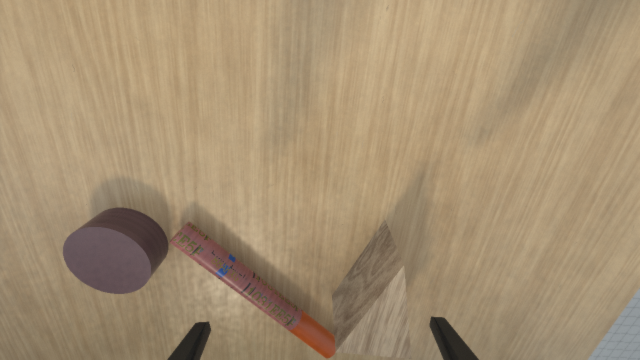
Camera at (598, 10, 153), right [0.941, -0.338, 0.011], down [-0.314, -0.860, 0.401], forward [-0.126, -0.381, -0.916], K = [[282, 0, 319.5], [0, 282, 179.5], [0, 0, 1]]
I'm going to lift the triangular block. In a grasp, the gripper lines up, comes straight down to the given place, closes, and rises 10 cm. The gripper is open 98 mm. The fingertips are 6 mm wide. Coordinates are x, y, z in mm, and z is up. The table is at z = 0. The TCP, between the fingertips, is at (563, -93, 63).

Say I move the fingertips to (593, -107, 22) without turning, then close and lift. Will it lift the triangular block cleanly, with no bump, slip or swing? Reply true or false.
true

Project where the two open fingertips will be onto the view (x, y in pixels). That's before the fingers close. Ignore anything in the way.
(291, 265) and (458, 262)

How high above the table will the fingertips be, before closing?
22 mm
